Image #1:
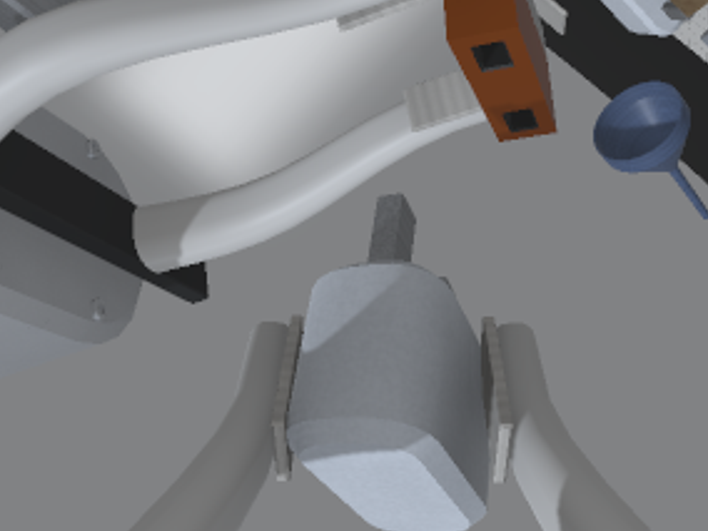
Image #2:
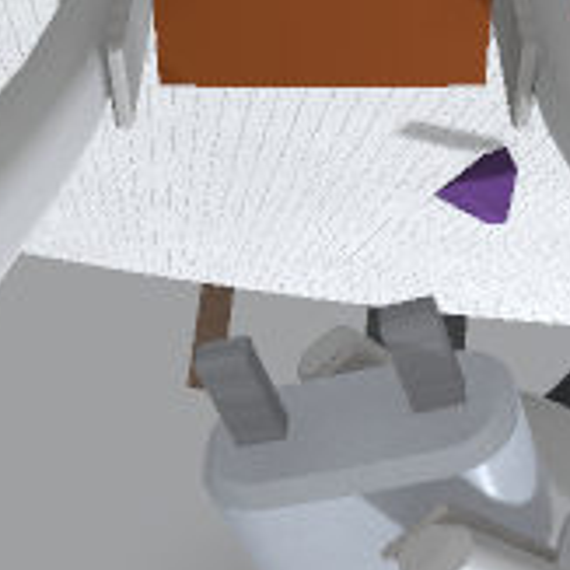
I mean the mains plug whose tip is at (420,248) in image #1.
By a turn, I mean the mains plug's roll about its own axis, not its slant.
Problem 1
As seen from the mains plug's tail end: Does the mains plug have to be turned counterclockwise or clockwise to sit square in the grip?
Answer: clockwise

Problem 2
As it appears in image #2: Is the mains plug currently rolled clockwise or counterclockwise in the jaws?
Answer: clockwise

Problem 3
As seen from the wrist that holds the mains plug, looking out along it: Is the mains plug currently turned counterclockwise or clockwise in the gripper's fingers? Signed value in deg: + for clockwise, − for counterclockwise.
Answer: -20

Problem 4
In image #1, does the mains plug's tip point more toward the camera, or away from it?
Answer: away

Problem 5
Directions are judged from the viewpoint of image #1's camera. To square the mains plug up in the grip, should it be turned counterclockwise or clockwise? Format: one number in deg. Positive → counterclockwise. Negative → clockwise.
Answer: -20
